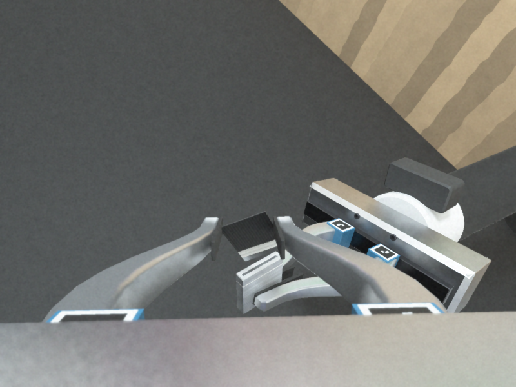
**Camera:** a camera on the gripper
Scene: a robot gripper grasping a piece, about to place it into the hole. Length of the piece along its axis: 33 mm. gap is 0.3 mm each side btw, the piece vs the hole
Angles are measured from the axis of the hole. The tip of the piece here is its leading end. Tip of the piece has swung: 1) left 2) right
2

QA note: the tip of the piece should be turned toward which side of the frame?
Left

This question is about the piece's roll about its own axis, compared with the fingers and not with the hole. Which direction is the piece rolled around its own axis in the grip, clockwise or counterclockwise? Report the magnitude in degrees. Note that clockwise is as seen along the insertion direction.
7 degrees counterclockwise

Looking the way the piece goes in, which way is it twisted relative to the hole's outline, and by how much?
Clockwise, 33°

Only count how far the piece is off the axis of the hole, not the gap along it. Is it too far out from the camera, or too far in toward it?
Too far in toward the camera, 4 mm.

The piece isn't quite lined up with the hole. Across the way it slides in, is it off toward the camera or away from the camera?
toward

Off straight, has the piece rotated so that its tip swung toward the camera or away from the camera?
Away from the camera

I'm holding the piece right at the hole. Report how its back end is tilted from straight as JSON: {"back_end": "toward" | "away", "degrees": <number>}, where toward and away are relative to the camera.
{"back_end": "toward", "degrees": 17}
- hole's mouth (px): x=260, y=264
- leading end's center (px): x=265, y=253
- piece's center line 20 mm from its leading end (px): x=251, y=234
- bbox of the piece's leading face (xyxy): [245, 246, 286, 261]
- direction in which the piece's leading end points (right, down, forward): [0.35, 0.61, 0.72]
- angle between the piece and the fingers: 54 degrees
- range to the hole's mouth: 19.7 cm
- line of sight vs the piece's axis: 35 degrees
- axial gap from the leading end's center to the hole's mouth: 12 mm
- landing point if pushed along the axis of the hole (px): x=264, y=269
